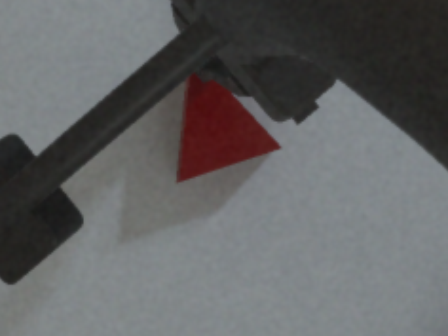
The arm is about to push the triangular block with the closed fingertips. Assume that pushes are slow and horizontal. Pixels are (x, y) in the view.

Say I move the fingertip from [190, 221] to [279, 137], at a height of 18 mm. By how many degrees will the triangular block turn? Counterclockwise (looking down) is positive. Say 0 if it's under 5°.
19
